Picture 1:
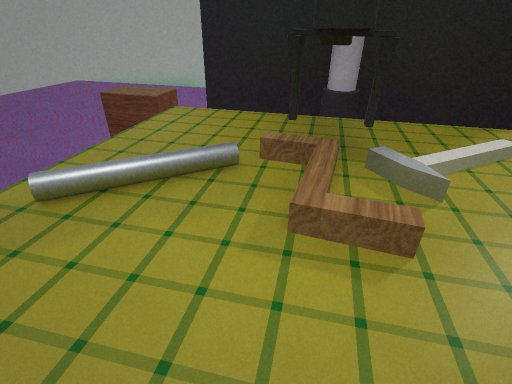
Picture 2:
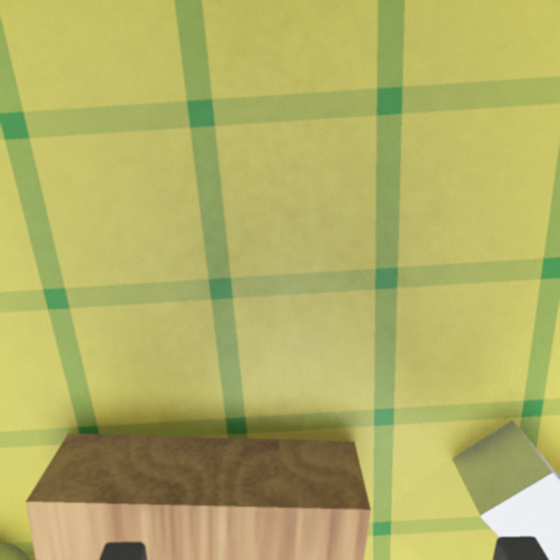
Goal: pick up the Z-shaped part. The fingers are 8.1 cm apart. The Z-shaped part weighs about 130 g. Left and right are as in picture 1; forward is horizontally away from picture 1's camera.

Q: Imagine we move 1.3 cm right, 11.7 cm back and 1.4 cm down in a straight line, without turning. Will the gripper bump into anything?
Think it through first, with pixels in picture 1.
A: Path of the gripper's tip: (329, 121) to (371, 174)
Height above the table: 4.9 cm to 3.5 cm
Nothing is in the way.
Answer: No
